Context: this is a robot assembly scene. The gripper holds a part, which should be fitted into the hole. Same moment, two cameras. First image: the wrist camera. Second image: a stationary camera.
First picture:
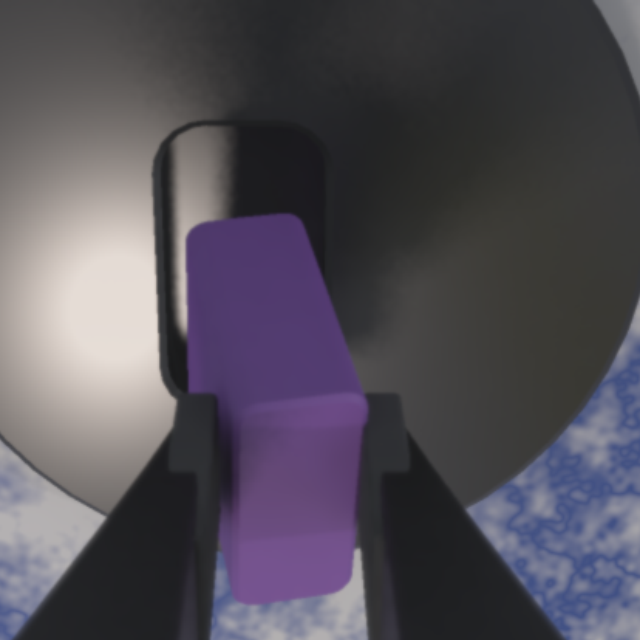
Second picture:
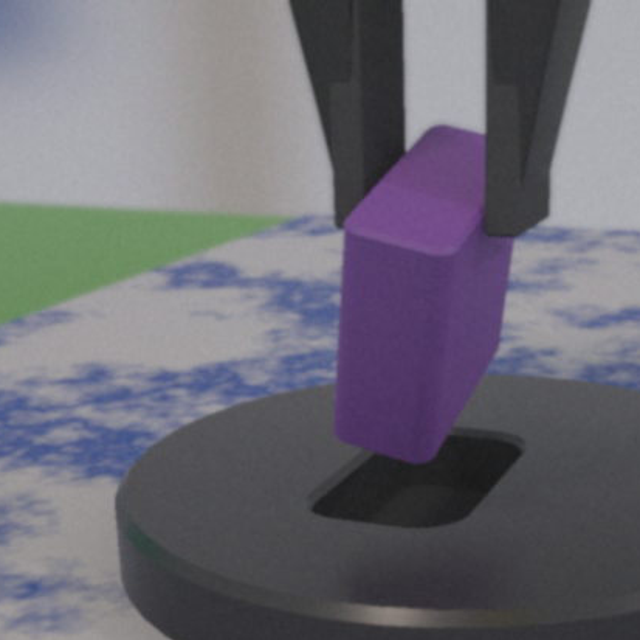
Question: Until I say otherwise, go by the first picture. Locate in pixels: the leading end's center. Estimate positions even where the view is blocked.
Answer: (242, 319)
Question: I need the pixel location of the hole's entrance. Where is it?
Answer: (244, 274)
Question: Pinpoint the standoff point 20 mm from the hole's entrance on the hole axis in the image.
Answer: (240, 328)
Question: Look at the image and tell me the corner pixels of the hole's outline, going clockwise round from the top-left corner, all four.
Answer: (158, 127), (327, 128), (322, 408), (168, 407)
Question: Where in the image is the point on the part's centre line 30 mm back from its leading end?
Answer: (286, 471)
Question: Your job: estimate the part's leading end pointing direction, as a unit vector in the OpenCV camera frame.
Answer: [-0.21, -0.68, 0.70]
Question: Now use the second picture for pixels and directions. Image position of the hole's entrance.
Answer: (422, 470)
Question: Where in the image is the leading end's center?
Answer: (419, 389)
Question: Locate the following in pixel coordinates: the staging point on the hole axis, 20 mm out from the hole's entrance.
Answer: (420, 351)
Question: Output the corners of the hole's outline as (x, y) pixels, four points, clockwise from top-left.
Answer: (296, 510), (402, 423), (531, 436), (447, 530)
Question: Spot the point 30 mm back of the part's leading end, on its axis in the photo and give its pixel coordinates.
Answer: (436, 223)
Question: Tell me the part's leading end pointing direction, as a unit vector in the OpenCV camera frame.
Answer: [-0.09, 0.79, 0.61]
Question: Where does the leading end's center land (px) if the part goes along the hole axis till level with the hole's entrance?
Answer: (420, 473)
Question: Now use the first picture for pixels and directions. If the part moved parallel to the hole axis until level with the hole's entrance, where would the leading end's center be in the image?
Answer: (245, 282)
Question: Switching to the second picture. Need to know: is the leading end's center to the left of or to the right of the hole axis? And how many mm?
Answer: left, 0.3 mm
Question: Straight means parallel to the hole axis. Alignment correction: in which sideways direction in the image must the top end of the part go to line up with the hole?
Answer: Left
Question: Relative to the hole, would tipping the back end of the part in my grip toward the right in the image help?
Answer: No
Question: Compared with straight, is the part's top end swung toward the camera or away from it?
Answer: The top end is swung toward the camera.
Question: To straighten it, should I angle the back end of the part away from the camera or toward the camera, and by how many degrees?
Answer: Away from the camera, 20 degrees
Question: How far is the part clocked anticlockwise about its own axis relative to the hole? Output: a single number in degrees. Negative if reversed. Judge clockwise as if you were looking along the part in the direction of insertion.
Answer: 0
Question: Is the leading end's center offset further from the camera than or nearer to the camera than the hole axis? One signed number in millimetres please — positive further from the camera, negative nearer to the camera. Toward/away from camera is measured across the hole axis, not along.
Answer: -1.2
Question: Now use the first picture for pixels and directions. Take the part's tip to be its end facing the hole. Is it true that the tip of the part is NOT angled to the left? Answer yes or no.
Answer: no
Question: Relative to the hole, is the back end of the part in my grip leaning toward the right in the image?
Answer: Yes
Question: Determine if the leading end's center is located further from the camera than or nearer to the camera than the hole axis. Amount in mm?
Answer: further, 1.2 mm
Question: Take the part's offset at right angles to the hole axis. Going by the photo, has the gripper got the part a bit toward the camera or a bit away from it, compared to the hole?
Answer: A bit away from the camera, 1.2 mm.
